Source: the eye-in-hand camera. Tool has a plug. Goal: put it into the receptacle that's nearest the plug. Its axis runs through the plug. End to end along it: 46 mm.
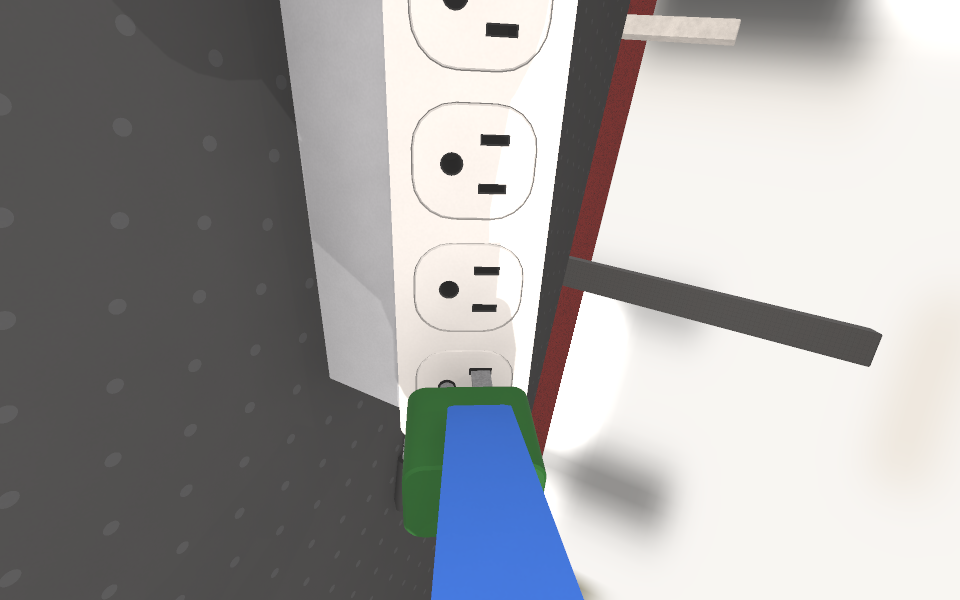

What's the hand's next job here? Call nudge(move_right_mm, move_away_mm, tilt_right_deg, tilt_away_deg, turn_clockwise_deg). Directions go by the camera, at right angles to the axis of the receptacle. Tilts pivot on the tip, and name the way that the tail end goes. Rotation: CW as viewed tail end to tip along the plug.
nudge(0.0, 0.0, 0, 0, 0)
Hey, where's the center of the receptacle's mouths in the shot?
[464, 386]
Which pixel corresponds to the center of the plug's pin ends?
[464, 386]
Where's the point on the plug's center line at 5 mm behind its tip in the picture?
[465, 396]
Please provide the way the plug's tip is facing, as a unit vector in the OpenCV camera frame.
[-0.08, -0.50, 0.86]
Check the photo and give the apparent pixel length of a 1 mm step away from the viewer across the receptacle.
2.3
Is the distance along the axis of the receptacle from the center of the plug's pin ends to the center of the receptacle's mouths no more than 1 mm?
Yes
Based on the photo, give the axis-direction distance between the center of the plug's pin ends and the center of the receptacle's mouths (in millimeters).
0.2 mm
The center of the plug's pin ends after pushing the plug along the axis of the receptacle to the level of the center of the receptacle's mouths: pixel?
[464, 386]
